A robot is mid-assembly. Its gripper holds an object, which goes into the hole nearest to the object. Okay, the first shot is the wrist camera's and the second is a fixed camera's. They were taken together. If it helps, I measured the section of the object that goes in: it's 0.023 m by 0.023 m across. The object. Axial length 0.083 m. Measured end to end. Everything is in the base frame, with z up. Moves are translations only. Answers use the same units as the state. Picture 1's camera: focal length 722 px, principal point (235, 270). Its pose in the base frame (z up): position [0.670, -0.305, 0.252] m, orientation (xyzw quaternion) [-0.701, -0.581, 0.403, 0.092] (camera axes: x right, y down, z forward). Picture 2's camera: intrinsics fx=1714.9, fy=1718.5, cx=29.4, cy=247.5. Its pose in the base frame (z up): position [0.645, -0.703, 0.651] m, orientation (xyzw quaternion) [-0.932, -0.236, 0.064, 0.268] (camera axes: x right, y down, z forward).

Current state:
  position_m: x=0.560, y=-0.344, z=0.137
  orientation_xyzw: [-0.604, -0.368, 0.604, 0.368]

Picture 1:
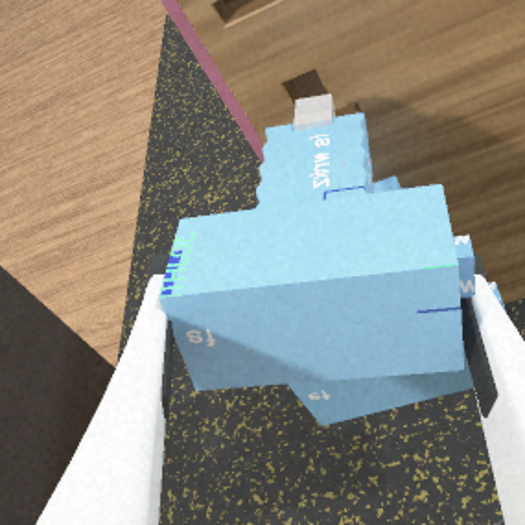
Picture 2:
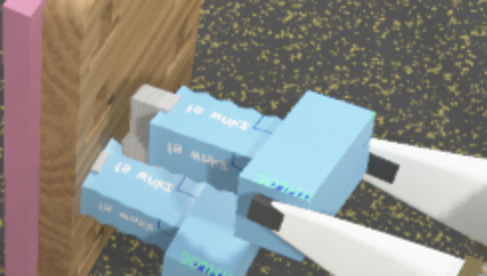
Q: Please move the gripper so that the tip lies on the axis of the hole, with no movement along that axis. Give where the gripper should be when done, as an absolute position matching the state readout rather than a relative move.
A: x=0.560, y=-0.345, z=0.136
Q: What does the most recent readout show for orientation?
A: [-0.604, -0.368, 0.604, 0.368]
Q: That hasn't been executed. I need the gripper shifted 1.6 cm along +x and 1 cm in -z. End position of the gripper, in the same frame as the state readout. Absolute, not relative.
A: x=0.576, y=-0.344, z=0.127
